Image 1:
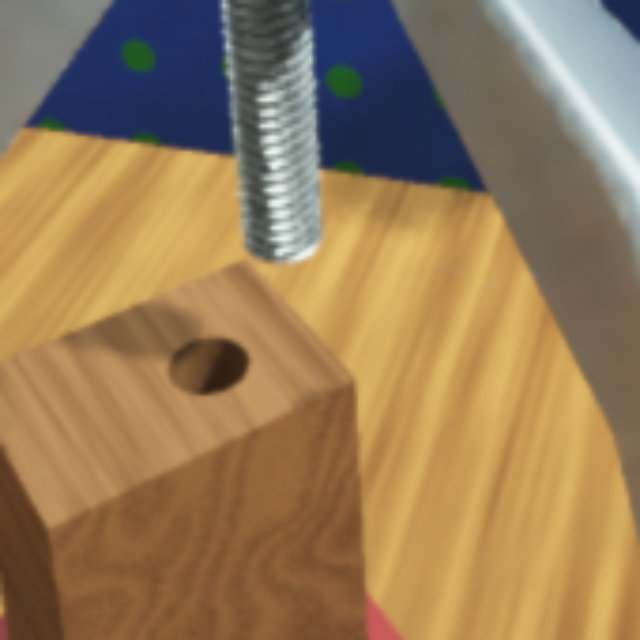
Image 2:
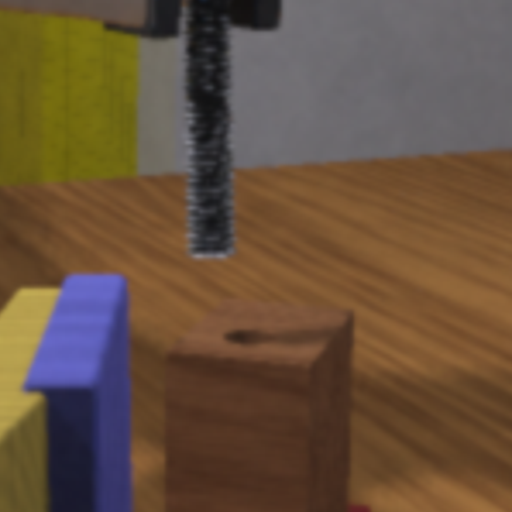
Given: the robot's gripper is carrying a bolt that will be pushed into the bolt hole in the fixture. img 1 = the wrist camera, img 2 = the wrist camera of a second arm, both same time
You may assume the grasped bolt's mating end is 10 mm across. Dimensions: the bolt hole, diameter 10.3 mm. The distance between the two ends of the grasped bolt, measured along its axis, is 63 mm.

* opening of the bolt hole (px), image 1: (208, 365)
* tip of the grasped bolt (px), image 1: (282, 239)
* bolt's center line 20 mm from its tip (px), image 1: (273, 102)
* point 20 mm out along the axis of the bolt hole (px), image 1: (196, 234)
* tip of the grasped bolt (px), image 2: (211, 254)
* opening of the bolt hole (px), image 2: (248, 337)
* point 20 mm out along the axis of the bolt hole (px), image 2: (250, 240)
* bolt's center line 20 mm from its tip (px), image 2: (209, 153)
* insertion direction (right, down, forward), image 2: [-0.02, 0.99, 0.14]
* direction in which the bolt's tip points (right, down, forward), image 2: [0.01, 0.99, 0.11]
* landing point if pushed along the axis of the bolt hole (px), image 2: (209, 347)
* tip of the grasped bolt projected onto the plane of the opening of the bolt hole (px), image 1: (290, 361)
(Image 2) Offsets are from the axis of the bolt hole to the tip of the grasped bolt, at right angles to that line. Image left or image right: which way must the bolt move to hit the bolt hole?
Image right
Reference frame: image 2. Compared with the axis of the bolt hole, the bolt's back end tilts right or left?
left
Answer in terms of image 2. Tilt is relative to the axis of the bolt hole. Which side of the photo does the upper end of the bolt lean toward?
The left.
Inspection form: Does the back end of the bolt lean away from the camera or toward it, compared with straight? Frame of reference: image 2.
The back end leans 2° away from the camera.
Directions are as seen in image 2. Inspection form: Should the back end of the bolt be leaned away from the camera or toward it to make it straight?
The back end should be leaned 2° toward the camera.
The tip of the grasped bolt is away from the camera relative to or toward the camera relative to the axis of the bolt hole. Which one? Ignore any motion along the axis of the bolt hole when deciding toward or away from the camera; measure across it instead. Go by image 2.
toward
